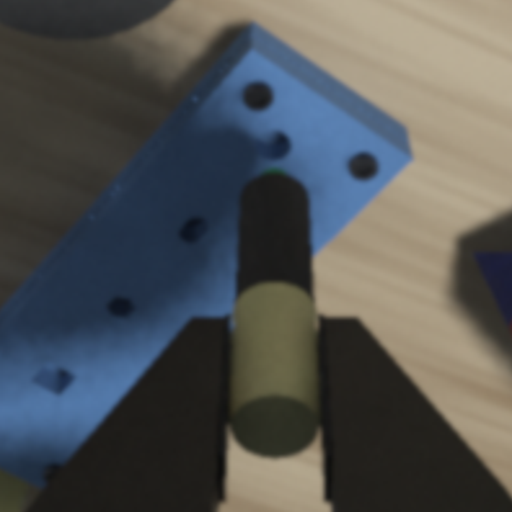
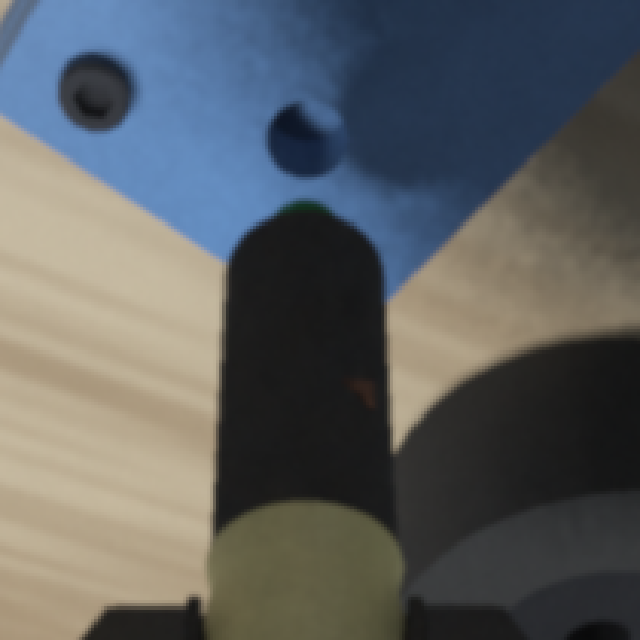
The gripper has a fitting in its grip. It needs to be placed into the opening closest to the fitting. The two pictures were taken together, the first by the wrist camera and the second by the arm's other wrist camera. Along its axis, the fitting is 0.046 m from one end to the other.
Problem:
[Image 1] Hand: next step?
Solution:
It's lined up and straight, so slide it straight in.
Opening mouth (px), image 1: [273, 145]
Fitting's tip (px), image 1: [274, 180]
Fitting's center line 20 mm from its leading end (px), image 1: [274, 270]
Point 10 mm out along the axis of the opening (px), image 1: [273, 183]
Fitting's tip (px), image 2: [304, 232]
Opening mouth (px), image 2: [307, 140]
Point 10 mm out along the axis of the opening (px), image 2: [307, 232]
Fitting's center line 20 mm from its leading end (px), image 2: [304, 456]
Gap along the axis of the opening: 9.7 mm
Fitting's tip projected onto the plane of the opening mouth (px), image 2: [304, 143]
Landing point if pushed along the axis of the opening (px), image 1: [274, 144]
